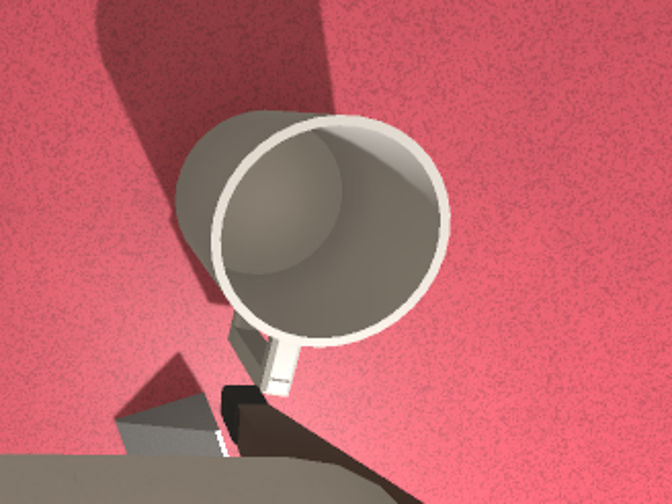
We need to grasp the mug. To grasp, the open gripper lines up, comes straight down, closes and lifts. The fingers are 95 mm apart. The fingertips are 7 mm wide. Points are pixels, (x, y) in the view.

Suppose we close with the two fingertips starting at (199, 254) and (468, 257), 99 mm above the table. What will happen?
The fingers miss it, and close on air.
